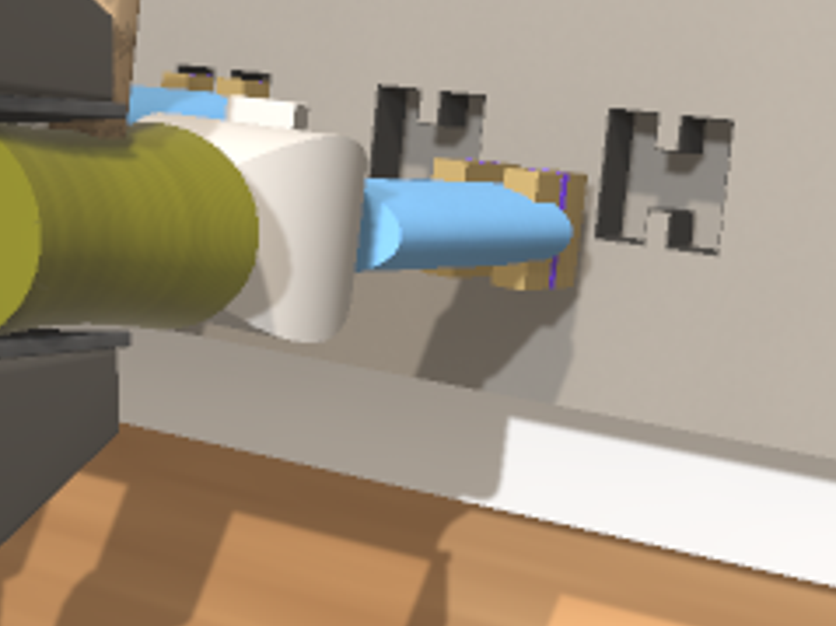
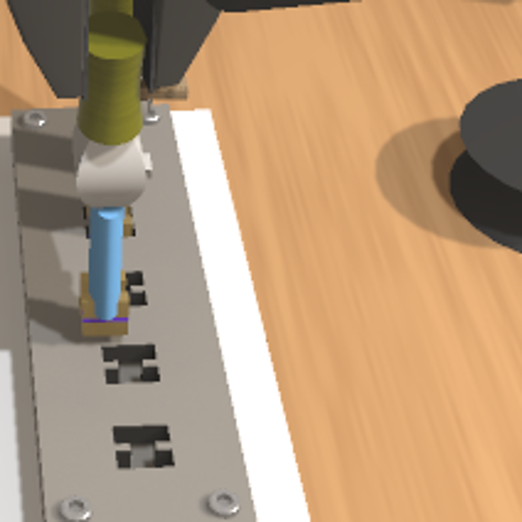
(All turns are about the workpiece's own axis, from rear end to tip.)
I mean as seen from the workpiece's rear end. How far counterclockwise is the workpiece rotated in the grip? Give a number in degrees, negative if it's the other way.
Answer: -9

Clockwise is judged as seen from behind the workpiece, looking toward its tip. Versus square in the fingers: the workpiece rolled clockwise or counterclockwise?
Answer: Clockwise

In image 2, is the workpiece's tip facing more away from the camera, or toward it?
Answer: Away
